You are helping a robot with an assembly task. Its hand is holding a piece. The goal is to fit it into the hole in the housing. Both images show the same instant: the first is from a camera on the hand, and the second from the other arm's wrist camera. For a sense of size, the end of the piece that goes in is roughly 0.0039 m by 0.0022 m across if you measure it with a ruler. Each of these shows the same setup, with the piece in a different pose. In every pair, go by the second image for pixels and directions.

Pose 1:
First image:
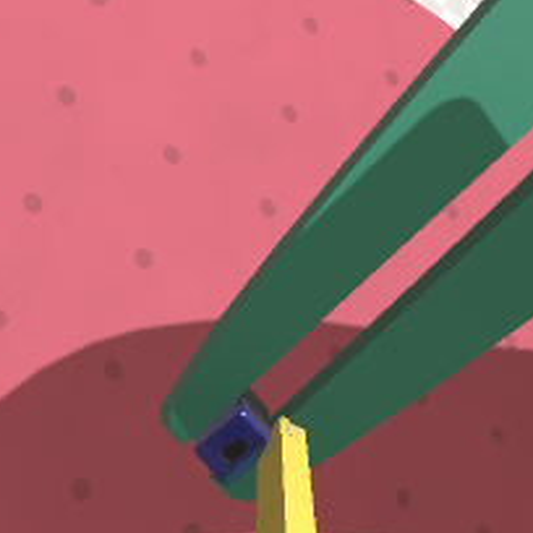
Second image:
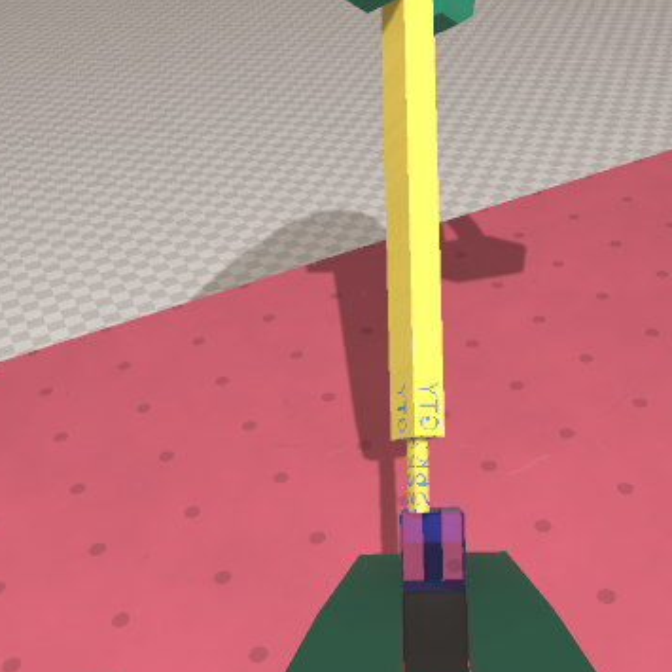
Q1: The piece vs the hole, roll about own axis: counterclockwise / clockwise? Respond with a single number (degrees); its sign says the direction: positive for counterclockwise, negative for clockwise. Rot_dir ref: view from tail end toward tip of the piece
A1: +24.2
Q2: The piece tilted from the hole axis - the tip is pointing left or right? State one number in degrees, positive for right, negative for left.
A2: -0.2
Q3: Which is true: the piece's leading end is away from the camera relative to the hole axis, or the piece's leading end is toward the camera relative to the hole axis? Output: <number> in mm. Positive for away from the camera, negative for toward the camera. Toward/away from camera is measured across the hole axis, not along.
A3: -8.3
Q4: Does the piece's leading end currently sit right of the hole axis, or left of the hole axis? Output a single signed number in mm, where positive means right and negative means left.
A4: -1.7
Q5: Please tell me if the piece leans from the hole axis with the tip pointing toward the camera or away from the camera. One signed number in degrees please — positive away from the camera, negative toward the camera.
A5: -2.1
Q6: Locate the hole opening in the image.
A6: (431, 509)
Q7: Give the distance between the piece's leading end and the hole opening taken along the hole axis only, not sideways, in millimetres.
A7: 0.2 mm

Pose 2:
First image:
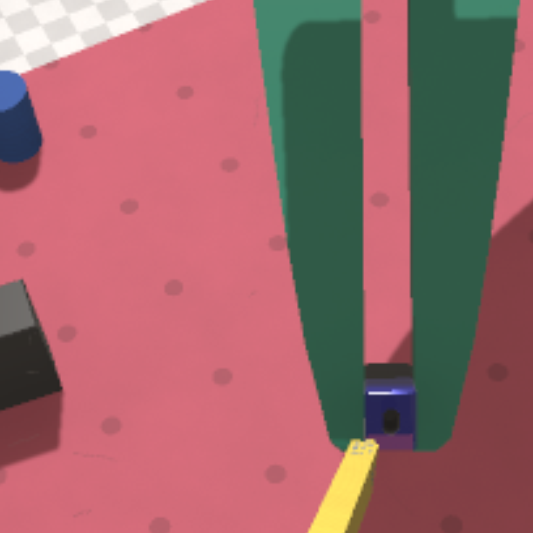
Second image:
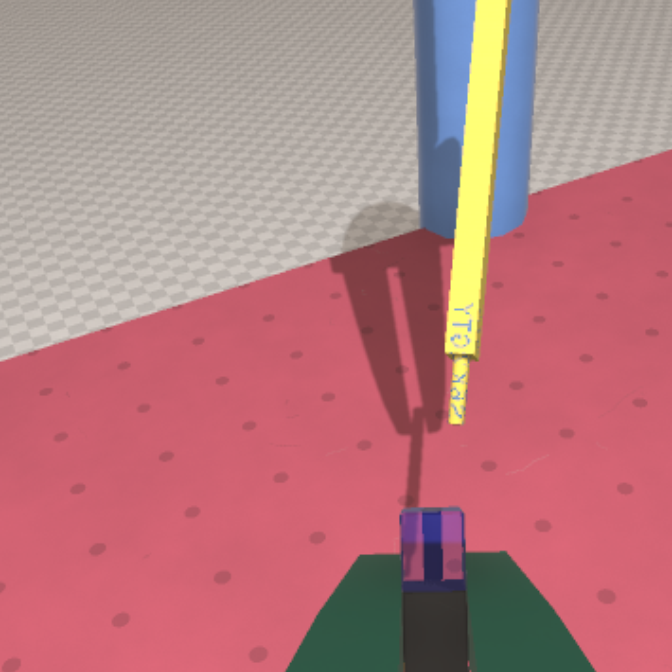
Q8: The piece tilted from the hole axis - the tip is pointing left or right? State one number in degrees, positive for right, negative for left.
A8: -6.9
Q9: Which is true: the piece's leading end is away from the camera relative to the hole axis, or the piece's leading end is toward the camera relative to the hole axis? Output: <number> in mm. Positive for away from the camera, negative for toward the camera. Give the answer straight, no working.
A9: +1.7
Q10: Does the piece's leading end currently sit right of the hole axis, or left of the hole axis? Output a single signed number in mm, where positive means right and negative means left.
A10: +3.8
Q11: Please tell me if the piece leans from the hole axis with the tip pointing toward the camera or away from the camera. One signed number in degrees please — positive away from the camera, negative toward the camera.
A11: 0.0
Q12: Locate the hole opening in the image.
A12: (431, 509)
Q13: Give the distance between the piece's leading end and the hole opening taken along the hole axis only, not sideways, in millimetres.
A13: 11.9 mm

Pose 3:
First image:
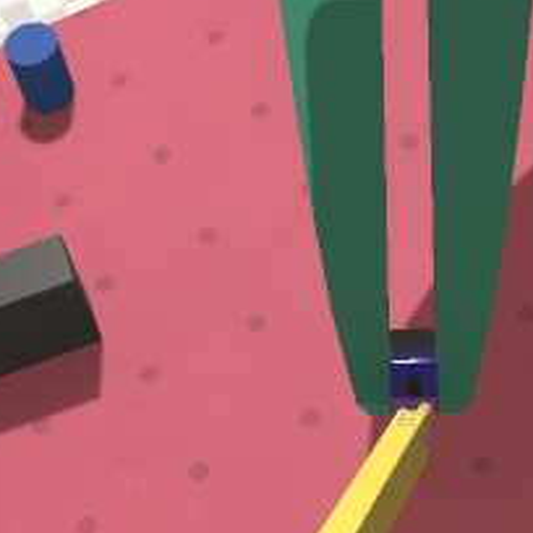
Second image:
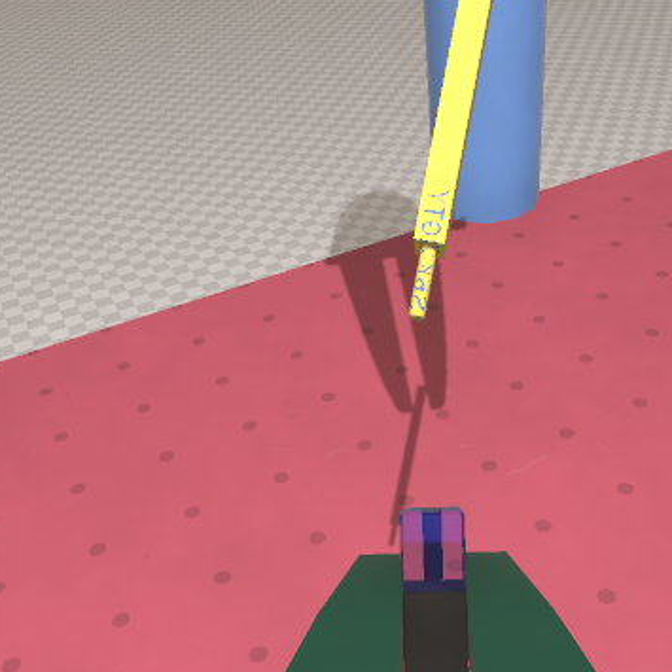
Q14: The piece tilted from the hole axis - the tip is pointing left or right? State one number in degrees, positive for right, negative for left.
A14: -12.3
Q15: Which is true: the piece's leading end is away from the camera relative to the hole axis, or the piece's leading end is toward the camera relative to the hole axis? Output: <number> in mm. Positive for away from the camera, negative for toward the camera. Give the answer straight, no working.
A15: -3.6
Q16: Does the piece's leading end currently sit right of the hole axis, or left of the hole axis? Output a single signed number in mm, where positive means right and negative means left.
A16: -1.3
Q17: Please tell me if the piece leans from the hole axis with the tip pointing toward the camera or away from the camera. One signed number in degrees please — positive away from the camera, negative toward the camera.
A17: -1.2
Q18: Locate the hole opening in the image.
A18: (431, 509)
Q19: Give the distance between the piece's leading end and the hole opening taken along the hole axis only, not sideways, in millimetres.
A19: 26.5 mm

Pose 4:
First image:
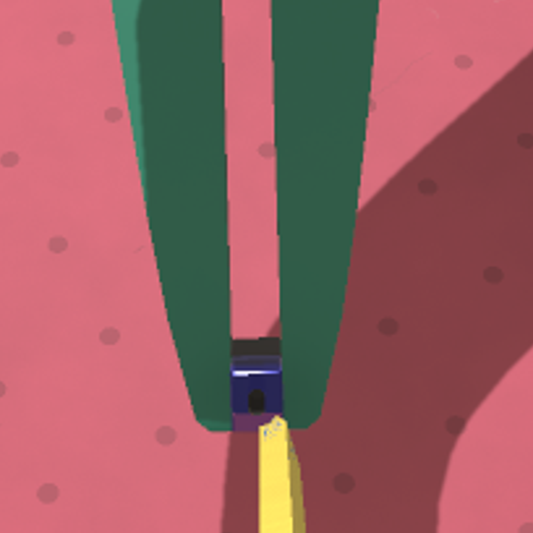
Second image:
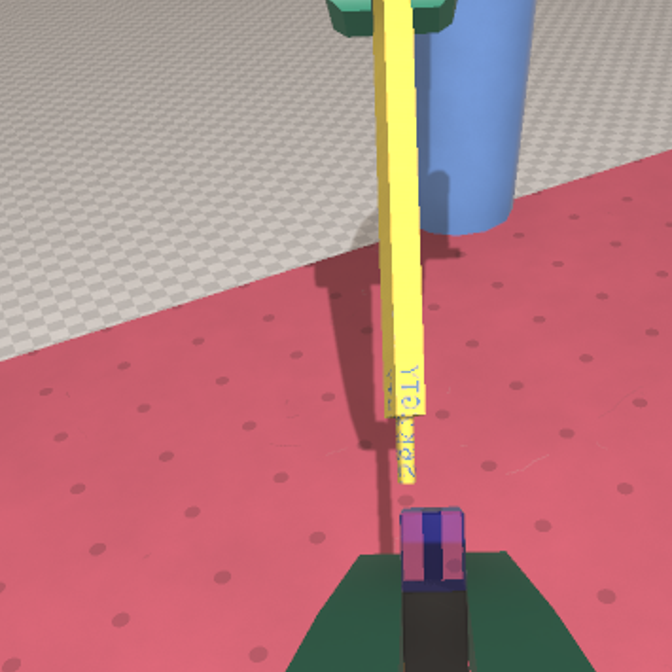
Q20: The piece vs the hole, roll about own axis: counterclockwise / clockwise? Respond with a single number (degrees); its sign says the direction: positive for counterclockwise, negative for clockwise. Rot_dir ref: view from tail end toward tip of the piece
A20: +14.8
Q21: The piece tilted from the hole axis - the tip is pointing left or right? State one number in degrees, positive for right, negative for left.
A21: +0.2
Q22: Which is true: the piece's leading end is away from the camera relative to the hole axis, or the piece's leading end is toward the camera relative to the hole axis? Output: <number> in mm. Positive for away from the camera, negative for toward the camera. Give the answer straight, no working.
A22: +3.4
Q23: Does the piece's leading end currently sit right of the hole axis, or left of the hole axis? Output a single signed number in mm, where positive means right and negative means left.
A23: -3.5
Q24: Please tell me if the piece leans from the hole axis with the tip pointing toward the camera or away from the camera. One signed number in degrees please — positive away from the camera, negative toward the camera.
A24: 0.0
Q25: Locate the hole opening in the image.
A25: (431, 509)
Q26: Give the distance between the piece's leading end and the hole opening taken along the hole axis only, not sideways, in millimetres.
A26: 3.7 mm
